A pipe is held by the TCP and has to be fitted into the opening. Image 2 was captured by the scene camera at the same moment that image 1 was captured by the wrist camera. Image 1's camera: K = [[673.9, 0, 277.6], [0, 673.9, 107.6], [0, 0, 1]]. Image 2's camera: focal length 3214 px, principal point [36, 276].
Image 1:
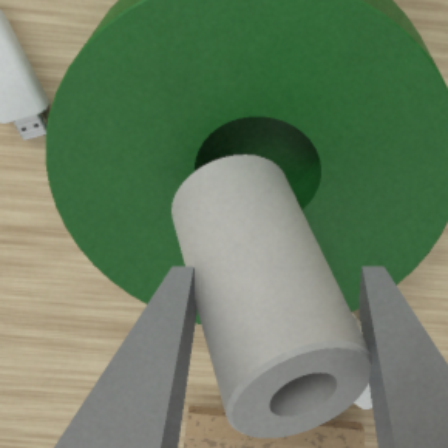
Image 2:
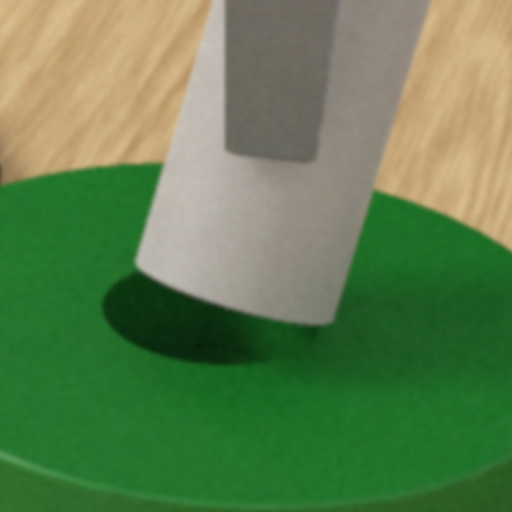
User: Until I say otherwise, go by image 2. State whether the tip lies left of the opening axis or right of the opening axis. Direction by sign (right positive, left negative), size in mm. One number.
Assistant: +2.8

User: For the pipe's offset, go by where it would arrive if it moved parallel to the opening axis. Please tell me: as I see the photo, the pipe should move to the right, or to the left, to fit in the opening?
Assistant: To the left

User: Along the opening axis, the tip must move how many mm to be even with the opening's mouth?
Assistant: 7.0 mm

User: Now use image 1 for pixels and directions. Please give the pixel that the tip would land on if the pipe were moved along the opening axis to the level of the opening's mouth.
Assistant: [232, 184]

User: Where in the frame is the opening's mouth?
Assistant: [257, 172]

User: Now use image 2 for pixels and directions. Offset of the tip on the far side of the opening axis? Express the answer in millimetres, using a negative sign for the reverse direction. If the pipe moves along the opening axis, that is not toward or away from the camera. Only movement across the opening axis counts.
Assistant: -6.4

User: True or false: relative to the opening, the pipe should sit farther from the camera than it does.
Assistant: True

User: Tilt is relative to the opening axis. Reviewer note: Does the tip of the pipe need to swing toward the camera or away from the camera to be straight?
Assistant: The tip needs to swing 17° away from the camera.

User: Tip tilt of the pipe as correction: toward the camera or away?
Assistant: As correction, the tip should be tilted 17° away from the camera.

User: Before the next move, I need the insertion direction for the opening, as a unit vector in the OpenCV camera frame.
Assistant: [-0.05, 0.89, 0.46]

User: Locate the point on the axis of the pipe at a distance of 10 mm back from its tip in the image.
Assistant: [255, 220]

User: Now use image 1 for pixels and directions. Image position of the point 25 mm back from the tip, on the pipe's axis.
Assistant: [262, 284]

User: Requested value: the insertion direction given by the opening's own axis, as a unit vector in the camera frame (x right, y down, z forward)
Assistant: [0.00, -0.45, 0.89]

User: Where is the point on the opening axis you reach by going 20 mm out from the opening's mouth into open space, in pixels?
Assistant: [255, 223]

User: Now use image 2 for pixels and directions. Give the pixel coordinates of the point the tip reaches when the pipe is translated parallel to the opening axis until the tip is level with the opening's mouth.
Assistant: [230, 335]

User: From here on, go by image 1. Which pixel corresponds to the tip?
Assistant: [231, 201]

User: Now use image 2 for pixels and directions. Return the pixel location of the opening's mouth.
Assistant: [211, 311]

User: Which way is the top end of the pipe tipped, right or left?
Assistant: It's tipped right.

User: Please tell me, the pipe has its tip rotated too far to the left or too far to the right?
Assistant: Too far to the left.

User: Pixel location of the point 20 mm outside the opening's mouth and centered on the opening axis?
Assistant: [222, 182]

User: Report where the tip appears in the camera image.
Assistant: [234, 290]

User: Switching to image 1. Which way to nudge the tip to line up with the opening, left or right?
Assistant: Right
